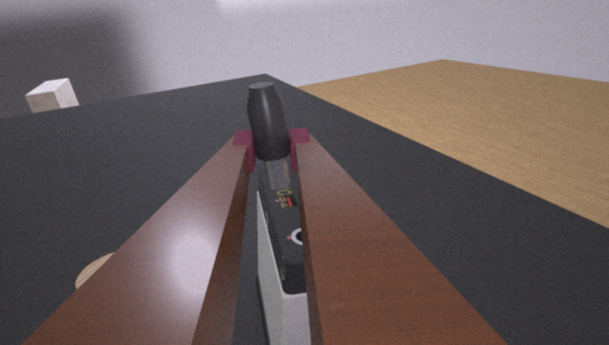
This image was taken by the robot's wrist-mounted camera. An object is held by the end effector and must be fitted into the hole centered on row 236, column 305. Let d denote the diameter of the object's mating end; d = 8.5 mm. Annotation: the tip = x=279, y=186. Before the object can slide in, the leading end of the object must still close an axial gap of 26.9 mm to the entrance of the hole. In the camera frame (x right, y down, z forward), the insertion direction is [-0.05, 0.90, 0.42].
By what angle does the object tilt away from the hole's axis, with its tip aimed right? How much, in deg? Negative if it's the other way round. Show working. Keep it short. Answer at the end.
Tip at x=279, y=186
30 mm back along its center line: x=266, y=111
If it were straight, that would be at x=281, y=109
The difference has a component of 14.9 px left
At about 2.91 px/mm, that's 14.9 / 2.91 = 5.1 mm
Its back end leans asin(5.1 / 30) = 10° that way, so its tip points right
Final answer: 10
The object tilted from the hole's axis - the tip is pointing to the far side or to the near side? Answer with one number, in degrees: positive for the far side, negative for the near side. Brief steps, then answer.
Tip at x=279, y=186
30 mm back along its center line: x=266, y=111
If it were straight, that would be at x=281, y=109
The difference has a component of 1.0 px to the near side
At about 0.78 px/mm, that's 1.0 / 0.78 = 1.3 mm
Its back end leans asin(1.3 / 30) = 2° that way, so its tip points to the far side
Final answer: 2
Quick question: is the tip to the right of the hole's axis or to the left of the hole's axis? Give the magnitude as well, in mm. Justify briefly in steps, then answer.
Tip at x=279, y=186, hole at x=305, y=236
Gap along the axis ≈ 26.9 mm
Pushed straight in, it lands at x=279, y=243
Its miss has a component of 26.5 px left
Scale that way ≈ 2.35 px/mm
Offset = 26.5 / 2.35 = 11.3 mm
Final answer: Left, 11.3 mm
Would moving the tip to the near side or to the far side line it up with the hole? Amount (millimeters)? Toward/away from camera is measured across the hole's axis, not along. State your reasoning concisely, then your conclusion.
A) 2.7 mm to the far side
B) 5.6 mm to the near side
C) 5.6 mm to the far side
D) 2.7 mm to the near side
Tip at x=279, y=186, hole at x=305, y=236
Gap along the axis ≈ 26.9 mm
Pushed straight in, it lands at x=279, y=243
Its miss has a component of 7.9 px to the near side
Scale that way ≈ 1.42 px/mm
Offset = 7.9 / 1.42 = 5.6 mm
Final answer: C
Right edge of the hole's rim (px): x=316, y=236
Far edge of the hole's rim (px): x=305, y=230
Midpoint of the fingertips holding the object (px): x=272, y=141
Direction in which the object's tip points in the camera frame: [0.13, 0.88, 0.46]
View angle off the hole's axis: 54°
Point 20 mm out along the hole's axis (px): x=308, y=196
